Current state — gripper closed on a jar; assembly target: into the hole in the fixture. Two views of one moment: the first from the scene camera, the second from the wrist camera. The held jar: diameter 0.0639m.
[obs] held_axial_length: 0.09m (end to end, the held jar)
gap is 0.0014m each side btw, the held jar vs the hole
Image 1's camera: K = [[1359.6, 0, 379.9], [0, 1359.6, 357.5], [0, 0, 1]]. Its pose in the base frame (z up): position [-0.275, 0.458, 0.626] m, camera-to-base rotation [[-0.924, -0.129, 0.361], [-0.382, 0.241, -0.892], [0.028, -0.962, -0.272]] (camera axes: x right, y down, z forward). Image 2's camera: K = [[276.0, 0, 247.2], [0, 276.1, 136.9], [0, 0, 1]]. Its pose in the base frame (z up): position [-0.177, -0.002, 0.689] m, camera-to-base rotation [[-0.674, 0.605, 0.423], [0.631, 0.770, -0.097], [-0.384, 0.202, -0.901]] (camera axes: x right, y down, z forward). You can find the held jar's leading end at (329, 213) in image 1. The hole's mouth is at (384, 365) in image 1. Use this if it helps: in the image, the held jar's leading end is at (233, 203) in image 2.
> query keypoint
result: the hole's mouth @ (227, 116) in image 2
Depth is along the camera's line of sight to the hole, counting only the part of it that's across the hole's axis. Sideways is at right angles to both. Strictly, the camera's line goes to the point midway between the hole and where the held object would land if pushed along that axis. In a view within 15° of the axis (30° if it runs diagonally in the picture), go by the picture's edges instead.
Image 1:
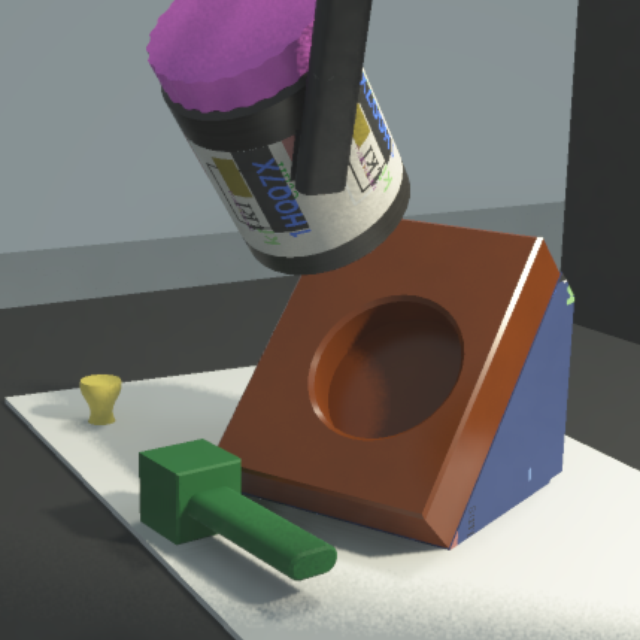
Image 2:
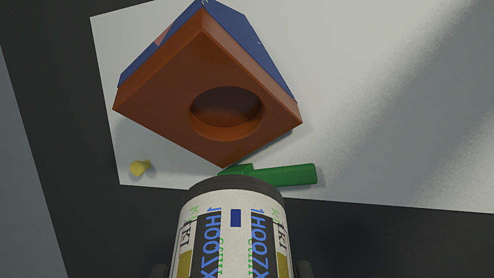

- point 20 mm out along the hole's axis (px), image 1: (366, 341)
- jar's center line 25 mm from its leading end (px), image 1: (305, 164)
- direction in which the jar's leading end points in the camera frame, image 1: [0.31, 0.61, 0.72]
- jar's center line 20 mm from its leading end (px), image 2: (232, 233)
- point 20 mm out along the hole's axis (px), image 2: (228, 133)
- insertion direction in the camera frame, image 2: [-0.11, -0.77, 0.63]
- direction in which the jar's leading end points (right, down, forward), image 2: [-0.02, -0.70, 0.72]
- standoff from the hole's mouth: 0.0933 m
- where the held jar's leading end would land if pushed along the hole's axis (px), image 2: (225, 103)
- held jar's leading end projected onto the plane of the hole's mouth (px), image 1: (417, 342)
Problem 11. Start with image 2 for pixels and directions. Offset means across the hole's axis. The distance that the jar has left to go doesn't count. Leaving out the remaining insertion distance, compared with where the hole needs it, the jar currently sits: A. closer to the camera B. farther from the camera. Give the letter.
A
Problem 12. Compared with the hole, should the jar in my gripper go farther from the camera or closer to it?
It should go farther from the camera.
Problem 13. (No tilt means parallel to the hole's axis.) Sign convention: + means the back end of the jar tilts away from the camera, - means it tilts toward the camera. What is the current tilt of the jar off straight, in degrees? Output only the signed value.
-6
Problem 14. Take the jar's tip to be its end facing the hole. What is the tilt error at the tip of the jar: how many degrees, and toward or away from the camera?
6° away from the camera
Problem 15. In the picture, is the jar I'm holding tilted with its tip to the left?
No
